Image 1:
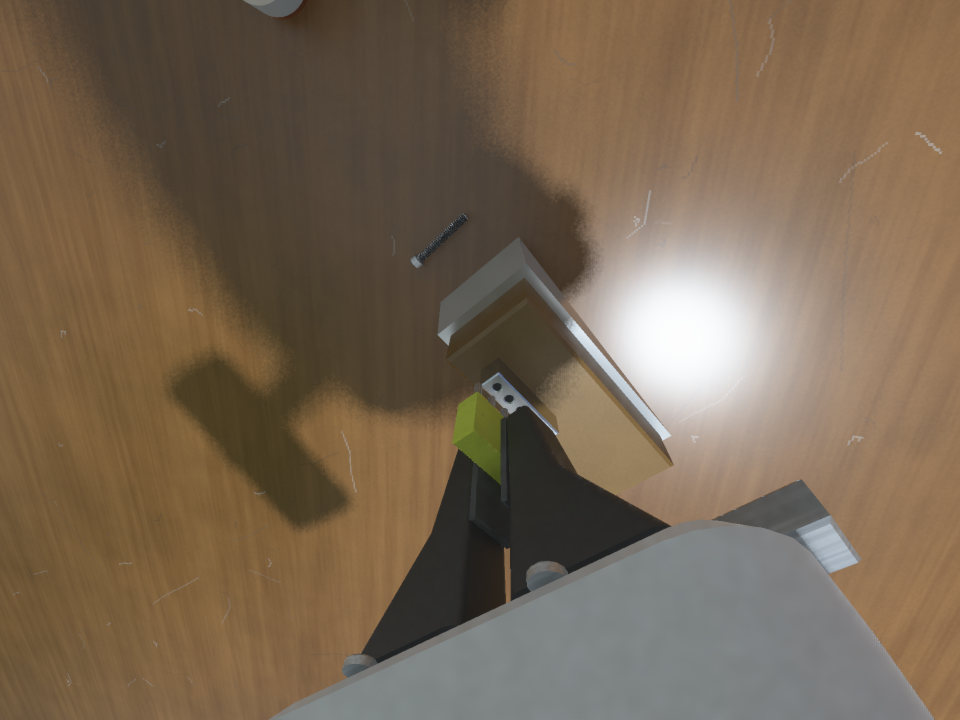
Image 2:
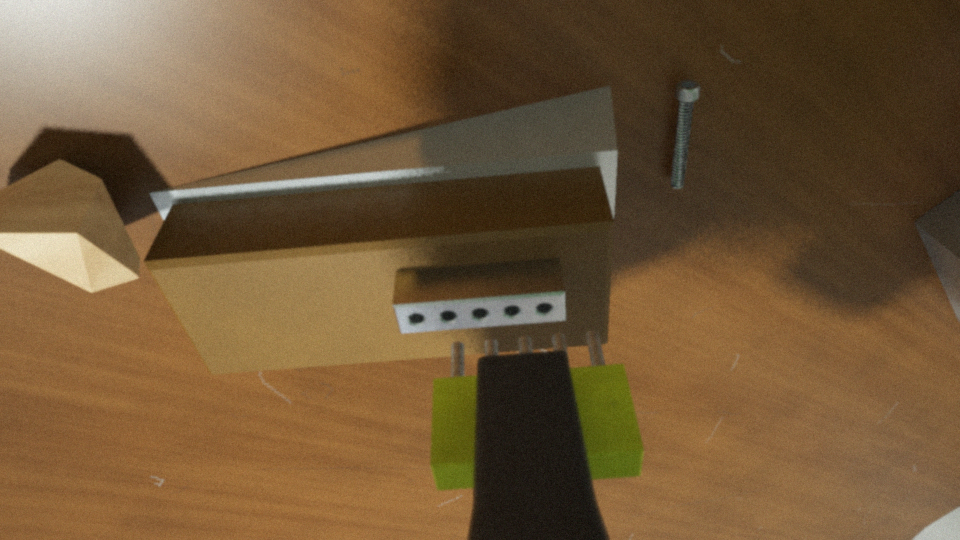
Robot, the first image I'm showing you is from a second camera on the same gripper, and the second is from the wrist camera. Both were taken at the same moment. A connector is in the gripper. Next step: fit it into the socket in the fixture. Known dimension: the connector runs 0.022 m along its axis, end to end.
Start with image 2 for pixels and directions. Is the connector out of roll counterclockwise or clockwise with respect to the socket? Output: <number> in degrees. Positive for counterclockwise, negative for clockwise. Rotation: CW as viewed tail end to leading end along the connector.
0
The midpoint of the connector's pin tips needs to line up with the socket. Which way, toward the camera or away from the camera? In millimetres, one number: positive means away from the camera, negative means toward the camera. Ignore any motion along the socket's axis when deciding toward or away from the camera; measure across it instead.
+0.7
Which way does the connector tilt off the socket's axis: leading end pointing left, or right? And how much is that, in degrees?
0 degrees
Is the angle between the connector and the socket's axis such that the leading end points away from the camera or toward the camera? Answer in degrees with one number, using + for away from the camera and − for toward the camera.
+1
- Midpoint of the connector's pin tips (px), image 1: [504, 410]
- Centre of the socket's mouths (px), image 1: [520, 410]
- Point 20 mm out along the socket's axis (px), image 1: [524, 461]
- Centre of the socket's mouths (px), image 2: [480, 314]
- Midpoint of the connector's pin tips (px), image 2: [524, 340]
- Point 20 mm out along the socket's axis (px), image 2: [483, 421]
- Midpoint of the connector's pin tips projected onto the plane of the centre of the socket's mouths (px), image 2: [521, 309]
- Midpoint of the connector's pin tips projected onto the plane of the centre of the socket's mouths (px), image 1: [504, 396]
